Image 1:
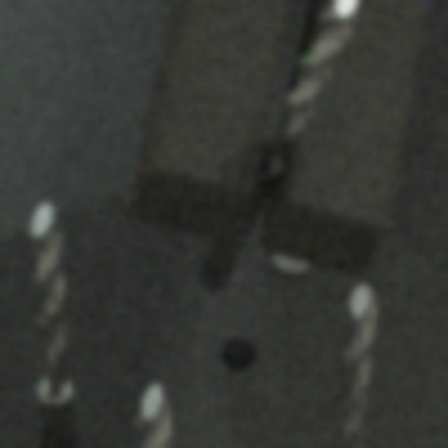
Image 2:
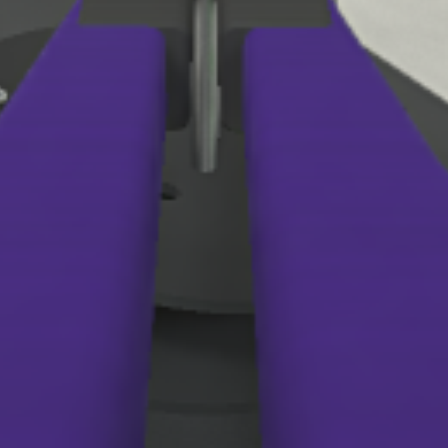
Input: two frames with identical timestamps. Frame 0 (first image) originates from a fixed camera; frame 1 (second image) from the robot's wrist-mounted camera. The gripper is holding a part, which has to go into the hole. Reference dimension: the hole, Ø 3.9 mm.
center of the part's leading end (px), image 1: [212, 277]
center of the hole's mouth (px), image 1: [238, 354]
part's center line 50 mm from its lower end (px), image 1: [325, 45]
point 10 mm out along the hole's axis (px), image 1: [240, 306]
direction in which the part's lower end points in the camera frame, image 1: [-0.27, 0.46, 0.85]
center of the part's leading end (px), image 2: [204, 167]
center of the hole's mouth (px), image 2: [165, 191]
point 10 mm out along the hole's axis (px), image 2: [180, 122]
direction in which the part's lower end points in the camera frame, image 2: [0.00, 0.95, 0.30]
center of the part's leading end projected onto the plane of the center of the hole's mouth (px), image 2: [192, 216]
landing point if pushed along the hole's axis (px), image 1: [212, 311]
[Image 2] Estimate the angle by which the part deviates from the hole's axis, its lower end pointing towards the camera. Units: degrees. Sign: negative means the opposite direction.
2.1
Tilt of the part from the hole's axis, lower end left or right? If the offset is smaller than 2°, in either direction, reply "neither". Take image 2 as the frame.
right
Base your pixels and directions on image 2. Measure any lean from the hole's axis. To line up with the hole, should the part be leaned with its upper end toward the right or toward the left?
Its upper end should be leaned toward the right.
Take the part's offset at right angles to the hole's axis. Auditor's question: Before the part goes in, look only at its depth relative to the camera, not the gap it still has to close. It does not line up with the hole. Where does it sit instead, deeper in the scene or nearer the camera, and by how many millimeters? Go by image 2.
Nearer the camera, 4 mm
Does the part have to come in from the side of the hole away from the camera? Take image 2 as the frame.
No
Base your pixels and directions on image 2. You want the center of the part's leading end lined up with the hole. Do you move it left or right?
left
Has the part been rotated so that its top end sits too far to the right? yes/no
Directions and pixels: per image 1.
yes
